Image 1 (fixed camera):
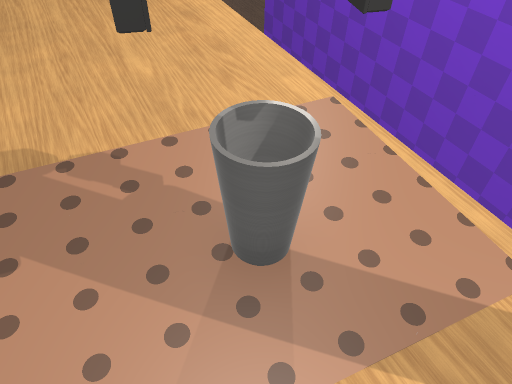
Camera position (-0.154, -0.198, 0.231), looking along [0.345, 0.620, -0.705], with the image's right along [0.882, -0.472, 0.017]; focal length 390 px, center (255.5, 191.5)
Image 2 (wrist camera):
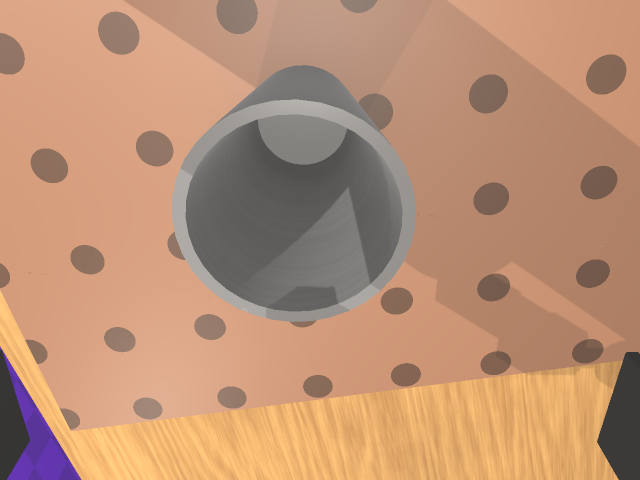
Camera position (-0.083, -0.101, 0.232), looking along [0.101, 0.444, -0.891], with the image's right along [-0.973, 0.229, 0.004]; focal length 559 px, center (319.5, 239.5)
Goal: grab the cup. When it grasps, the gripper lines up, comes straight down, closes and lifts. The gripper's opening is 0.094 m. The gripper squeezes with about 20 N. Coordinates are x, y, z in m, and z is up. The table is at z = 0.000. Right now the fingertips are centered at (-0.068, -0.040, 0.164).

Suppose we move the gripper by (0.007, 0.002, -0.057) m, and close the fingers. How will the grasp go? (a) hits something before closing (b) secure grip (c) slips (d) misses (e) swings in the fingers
d

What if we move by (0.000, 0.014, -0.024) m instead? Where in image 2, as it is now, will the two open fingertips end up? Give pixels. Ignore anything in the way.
(104, 362) and (555, 363)

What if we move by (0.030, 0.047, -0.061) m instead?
(97, 387) and (411, 388)
